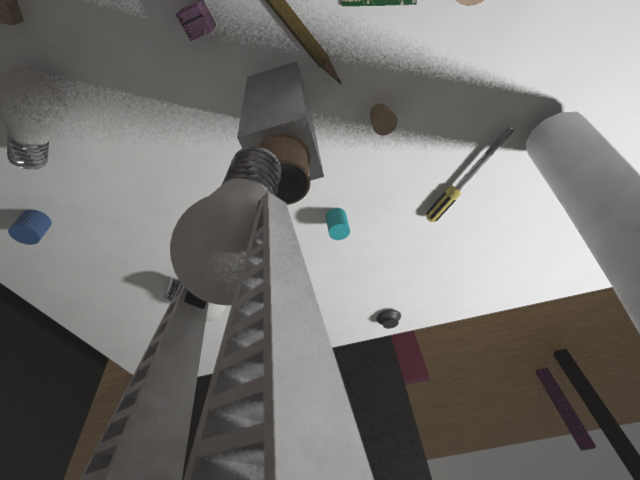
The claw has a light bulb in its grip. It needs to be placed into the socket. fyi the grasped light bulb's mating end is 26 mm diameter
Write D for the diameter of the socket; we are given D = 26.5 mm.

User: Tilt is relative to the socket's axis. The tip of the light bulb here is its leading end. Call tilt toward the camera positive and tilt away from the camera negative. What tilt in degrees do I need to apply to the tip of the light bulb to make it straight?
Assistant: -7°
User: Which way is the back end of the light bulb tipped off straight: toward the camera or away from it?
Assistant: The back end is tipped away from the camera.
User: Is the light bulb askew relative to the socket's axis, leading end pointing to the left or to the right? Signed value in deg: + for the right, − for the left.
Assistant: 10
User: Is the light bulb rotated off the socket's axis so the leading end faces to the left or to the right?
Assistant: Right
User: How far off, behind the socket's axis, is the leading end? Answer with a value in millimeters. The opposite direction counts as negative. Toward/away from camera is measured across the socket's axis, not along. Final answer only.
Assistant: -14
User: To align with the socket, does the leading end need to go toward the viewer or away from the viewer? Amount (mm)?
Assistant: Away, 14 mm
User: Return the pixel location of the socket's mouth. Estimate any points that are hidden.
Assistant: (284, 184)
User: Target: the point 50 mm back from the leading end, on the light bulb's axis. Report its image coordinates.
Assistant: (233, 240)
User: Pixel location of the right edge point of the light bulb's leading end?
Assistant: (280, 169)
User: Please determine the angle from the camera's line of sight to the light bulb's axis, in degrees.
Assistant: 39 degrees
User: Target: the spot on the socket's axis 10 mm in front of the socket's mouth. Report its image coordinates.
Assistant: (284, 194)
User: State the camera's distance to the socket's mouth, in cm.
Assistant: 19.1 cm
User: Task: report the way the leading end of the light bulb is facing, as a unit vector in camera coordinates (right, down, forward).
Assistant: [0.08, -0.74, 0.67]
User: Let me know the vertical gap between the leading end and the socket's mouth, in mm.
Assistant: 5 mm
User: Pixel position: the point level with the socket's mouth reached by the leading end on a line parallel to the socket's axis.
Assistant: (257, 161)
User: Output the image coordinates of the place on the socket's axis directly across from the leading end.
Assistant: (284, 189)
